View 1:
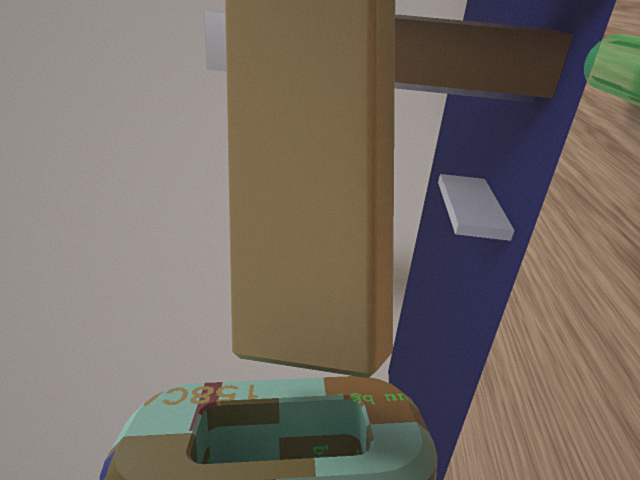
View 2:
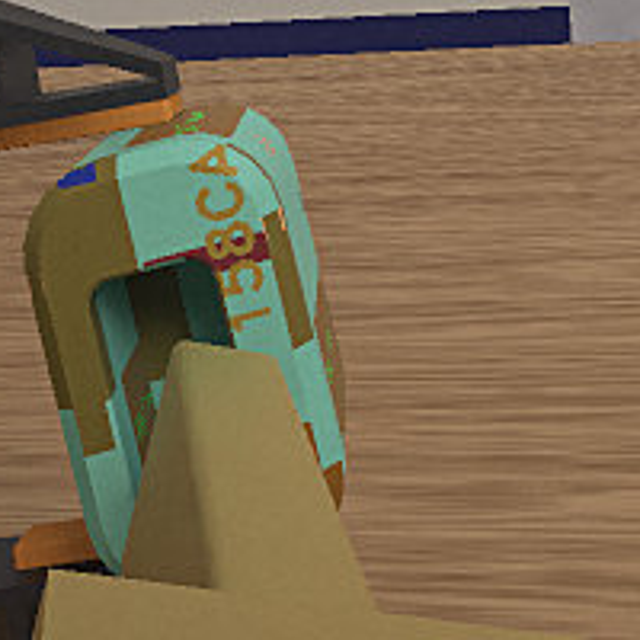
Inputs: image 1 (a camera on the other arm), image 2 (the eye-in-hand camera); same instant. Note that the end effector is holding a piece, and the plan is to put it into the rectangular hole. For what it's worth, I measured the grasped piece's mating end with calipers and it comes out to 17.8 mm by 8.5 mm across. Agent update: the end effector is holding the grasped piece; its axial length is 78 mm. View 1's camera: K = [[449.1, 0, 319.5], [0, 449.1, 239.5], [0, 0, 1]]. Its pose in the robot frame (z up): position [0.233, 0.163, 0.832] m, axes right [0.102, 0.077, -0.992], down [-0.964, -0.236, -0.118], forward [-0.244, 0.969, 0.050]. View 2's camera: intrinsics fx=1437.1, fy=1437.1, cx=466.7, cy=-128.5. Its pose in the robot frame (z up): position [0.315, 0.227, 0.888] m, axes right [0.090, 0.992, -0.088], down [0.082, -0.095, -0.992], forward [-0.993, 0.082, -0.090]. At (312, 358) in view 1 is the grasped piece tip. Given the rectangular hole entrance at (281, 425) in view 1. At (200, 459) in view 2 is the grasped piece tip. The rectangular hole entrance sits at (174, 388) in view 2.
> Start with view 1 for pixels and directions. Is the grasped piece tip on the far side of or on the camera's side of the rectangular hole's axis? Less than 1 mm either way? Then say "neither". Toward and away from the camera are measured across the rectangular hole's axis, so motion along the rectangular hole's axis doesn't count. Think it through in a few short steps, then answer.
View 1: leading end at (312, 358), rectangular hole at (281, 425)
View 2: leading end at (200, 459), rectangular hole at (174, 388)
Let g be the gap along the axis, d the offset away from view 1's camera, and s the offset to the right in view 1
s ≈ 3.8 mm
In view 1 it looks 7.1 mm out along the axis: 0.81 g + 0.59 d - 0.02 s = 7.1
In view 2 it looks 3.8 mm across the axis (right is positive): 0.83 d + 0.56 s = 3.8
Solving: g = 7.4 mm, d = 2.0 mm
So: Far side
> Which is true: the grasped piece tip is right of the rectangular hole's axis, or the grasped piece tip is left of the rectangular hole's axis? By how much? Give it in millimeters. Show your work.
Leading end at (312, 358), rectangular hole at (281, 425)
Gap along the axis ≈ 7.4 mm
Pushed straight in, it lands at (313, 413)
Its miss has a component of 31.3 px right
Scale that way ≈ 8.33 px/mm
Offset = 31.3 / 8.33 = 3.8 mm
So: Right, 3.8 mm
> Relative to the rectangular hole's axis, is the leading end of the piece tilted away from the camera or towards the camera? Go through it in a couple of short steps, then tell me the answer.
If it were straight, the piece would be seen about 62° from end-on
It's seen about 71° from end-on
Its rear end leans 71 - 62 = 9° away from the camera, so its leading end points towards the camera
So: Towards
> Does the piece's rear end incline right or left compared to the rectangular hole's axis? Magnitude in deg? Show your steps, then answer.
Leading end at (312, 358)
30 mm back along its center line: (310, 101)
If it were straight, that would be at (307, 94)
The difference has a component of 4.4 px right
At about 9.2 px/mm, that's 4.4 / 9.2 = 0.5 mm
Its rear end leans asin(0.5 / 30) = 1° that way, so its leading end points left
So: Right, 1 degree
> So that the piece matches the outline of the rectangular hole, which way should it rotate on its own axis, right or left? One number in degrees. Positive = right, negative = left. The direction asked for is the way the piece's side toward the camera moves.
27
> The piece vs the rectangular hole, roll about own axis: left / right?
Left
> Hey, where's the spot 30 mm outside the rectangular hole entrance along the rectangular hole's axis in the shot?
(272, 168)
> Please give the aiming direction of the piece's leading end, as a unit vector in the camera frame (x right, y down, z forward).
[0.00, 1.00, 0.07]
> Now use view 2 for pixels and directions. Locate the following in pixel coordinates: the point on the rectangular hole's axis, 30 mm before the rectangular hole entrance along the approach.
(114, 546)
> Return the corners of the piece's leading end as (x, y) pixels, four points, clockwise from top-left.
(182, 348), (266, 363), (218, 570), (132, 559)
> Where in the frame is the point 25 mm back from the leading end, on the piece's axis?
(224, 600)
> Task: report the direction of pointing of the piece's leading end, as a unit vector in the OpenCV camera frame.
[-0.24, 0.05, 0.97]
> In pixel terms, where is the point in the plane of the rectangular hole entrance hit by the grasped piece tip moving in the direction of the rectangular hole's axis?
(209, 426)
